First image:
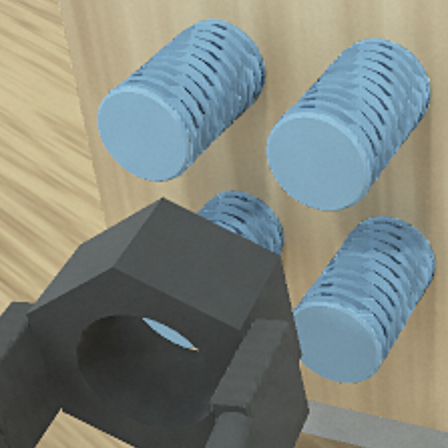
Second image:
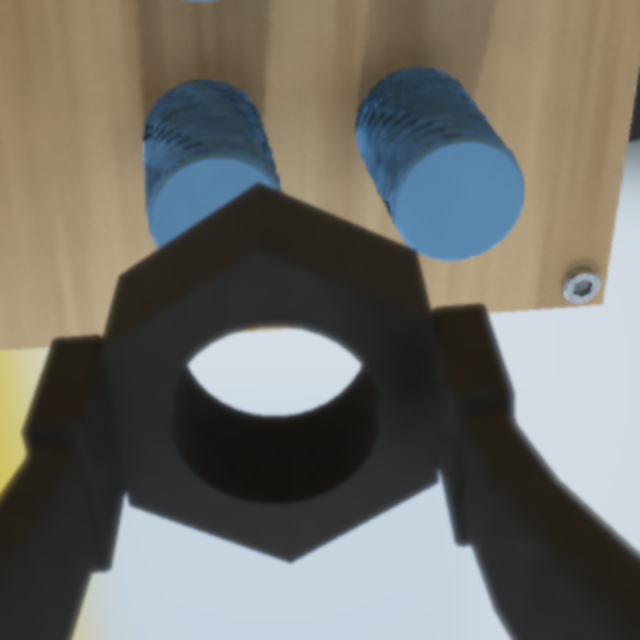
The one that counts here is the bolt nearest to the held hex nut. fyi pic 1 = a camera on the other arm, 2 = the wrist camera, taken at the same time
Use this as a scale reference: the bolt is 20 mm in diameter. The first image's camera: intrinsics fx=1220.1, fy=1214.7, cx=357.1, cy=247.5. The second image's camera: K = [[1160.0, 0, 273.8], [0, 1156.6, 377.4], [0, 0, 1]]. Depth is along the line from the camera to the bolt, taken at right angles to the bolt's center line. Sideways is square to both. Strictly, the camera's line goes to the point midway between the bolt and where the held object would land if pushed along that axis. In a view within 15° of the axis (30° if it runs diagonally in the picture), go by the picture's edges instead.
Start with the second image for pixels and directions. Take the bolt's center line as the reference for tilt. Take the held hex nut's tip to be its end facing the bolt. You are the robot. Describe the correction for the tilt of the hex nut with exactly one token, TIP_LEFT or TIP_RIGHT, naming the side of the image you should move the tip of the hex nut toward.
TIP_LEFT
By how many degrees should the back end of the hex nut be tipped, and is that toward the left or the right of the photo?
6°, toward the right.
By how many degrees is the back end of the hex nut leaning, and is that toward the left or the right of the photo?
6°, toward the left.
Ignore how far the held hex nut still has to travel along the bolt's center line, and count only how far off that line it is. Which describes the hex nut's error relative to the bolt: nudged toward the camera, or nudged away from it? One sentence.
It's nudged toward the camera.
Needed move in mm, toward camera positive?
-2.3 mm
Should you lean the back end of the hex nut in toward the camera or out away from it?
away
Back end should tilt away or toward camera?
away
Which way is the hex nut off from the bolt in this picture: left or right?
right
